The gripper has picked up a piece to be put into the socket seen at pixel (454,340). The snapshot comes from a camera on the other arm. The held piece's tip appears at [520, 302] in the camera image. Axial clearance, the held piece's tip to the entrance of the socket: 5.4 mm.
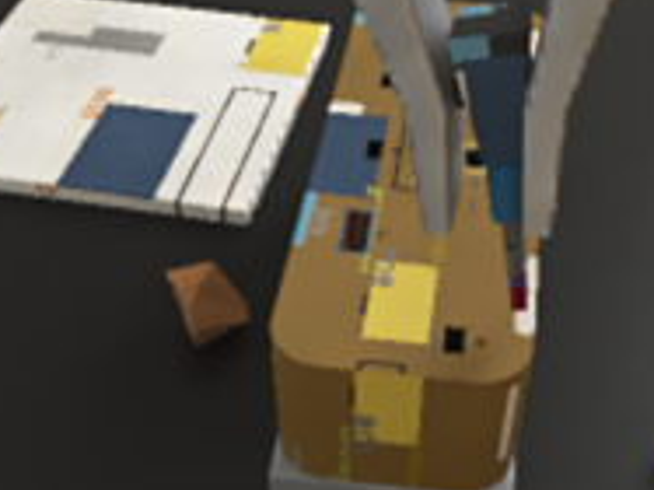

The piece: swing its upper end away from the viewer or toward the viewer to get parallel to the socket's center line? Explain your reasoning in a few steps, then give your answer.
If it were straight, the piece would be seen about 47° from end-on
It's seen about 56° from end-on
Its upper end leans 56 - 47 = 9° away from the viewer, so its tip points toward the viewer
So: Toward
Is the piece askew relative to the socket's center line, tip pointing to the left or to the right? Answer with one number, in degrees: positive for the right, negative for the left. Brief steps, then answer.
Tip at [520, 302]
50 mm back along its center line: [491, 20]
If it were straight, that would be at [563, 43]
The difference has a component of 75.0 px to the left
At about 6.98 px/mm, that's 75.0 / 6.98 = 10.7 mm
Its upper end leans asin(10.7 / 50) = 12° that way, so its tip points to the right
So: 12
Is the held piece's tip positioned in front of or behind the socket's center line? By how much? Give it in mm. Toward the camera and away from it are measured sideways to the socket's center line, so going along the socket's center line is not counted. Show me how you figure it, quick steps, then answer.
Tip at [520, 302], socket at [454, 340]
Gap along the axis ≈ 5.4 mm
Pushed straight in, it lands at [517, 324]
Its miss has a component of 23.8 px away from the viewer
Scale that way ≈ 3.94 px/mm
Offset = 23.8 / 3.94 = 6.0 mm
So: 6.0 mm behind
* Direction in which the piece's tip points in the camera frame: [0.18, 0.77, 0.61]
